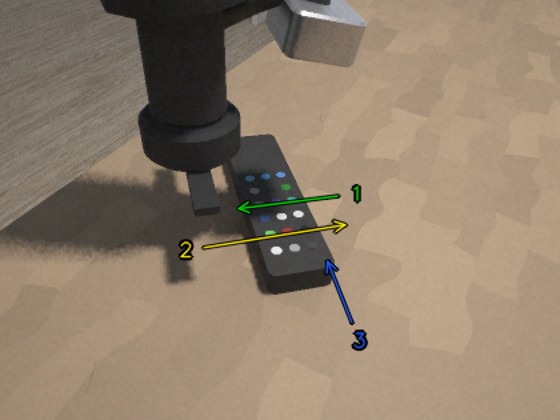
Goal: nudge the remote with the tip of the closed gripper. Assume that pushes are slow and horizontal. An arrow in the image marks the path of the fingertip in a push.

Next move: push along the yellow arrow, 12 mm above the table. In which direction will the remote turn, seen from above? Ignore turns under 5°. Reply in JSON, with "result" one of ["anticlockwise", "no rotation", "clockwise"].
{"result": "anticlockwise"}
